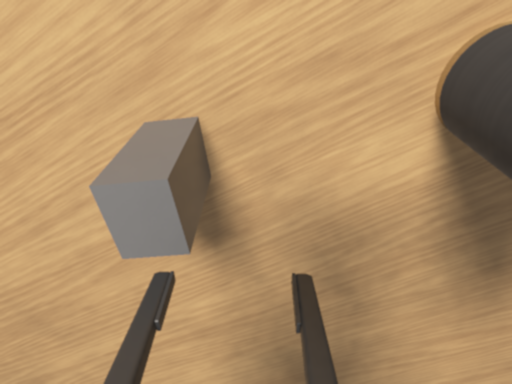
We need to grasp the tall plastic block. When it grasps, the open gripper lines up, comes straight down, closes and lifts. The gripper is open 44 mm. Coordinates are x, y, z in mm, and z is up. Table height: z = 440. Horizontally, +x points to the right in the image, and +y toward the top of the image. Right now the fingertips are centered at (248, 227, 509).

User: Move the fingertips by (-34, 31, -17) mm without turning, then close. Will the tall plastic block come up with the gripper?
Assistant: Yes

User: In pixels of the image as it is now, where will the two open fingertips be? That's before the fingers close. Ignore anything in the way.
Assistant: (84, 182) and (201, 183)

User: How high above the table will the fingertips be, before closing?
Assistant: 53 mm

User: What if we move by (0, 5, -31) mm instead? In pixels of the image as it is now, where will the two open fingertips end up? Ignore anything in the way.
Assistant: (189, 217) and (286, 218)

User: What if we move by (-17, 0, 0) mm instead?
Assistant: (131, 275) and (247, 276)

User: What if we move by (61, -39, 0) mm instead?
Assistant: (323, 339) and (423, 341)

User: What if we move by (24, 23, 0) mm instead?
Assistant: (235, 229) and (365, 231)

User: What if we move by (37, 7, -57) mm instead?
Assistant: (270, 182) and (356, 183)

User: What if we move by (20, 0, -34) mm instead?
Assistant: (234, 220) and (328, 221)

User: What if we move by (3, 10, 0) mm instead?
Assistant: (179, 256) and (301, 258)
